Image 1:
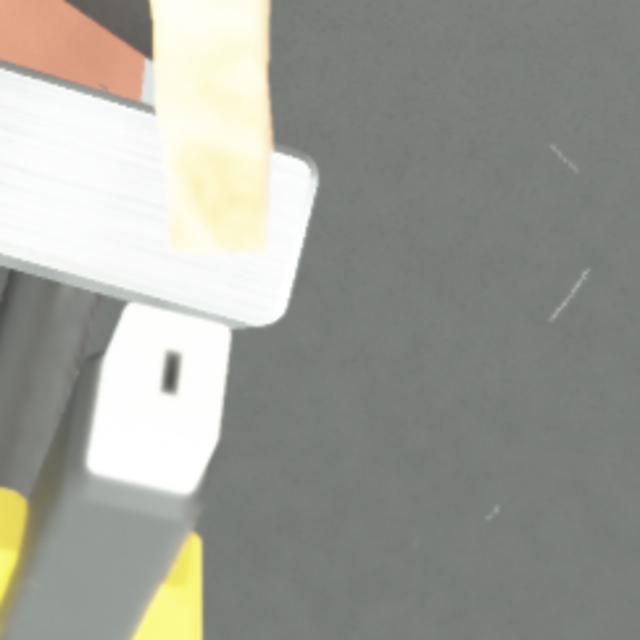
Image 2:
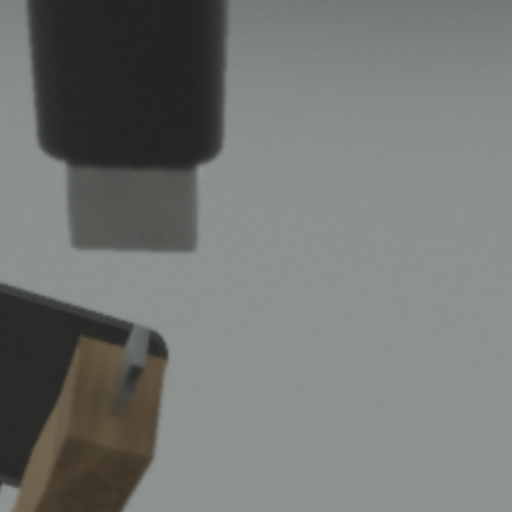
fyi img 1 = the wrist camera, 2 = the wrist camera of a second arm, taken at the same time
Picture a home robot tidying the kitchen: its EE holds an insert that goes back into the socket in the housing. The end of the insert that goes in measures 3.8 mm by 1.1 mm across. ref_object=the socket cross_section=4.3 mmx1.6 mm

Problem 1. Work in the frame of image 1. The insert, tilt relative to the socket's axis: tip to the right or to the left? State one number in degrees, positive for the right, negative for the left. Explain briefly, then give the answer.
Tip at [224, 253]
20 mm back along its center line: [213, 55]
If it were straight, that would be at [309, 67]
The difference has a component of 91.9 px to the left
At about 16.15 px/mm, that's 91.9 / 16.15 = 5.7 mm
Its back end leans asin(5.7 / 20) = 17° that way, so its tip points to the right
=> +17
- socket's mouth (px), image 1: [171, 372]
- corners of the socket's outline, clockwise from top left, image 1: [164, 346], [184, 351], [178, 398], [157, 393]
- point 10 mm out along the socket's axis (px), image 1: [206, 295]
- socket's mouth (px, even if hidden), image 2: [137, 189]
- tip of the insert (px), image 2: [140, 345]
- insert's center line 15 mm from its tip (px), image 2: [84, 467]
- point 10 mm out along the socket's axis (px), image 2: [140, 295]
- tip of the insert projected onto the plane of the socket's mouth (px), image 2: [135, 188]
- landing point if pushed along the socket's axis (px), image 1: [170, 372]
